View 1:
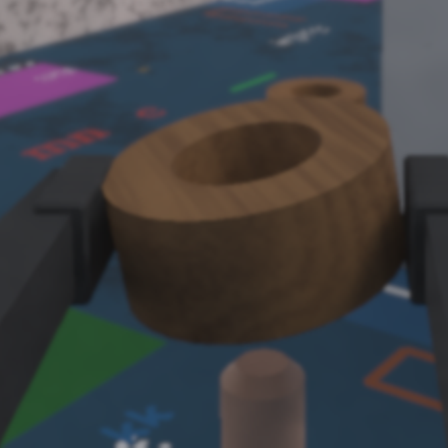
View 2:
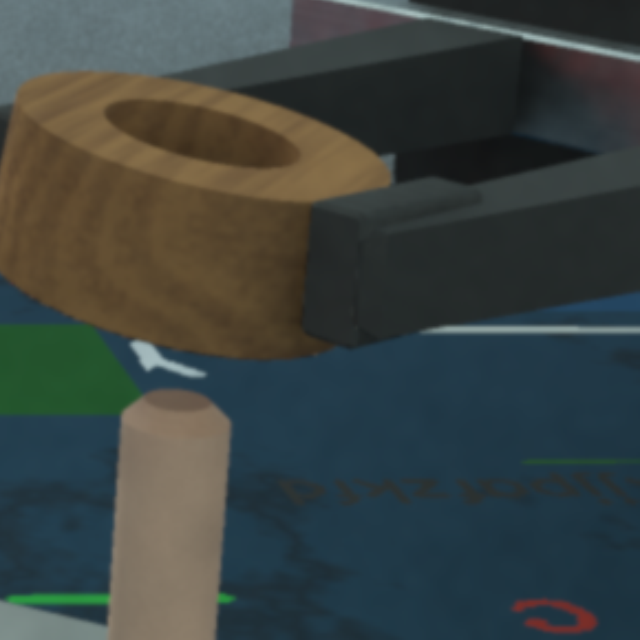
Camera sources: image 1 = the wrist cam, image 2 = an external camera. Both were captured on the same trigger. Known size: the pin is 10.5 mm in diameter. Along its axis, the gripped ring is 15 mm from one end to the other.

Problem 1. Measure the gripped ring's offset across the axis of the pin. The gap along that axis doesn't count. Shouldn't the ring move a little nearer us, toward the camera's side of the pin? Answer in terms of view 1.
Yes

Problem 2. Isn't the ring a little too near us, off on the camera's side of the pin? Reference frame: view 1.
No

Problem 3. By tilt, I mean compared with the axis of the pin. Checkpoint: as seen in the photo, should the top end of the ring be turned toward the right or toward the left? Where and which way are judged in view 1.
right

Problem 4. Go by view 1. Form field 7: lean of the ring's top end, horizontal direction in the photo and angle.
Left, 9°

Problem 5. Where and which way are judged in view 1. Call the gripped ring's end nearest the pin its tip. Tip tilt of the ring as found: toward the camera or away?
As found, the tip is tilted 3° away from the camera.

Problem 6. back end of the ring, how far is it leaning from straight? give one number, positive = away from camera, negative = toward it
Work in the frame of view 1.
-3°

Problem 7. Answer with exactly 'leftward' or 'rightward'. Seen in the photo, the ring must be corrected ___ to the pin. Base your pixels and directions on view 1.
leftward
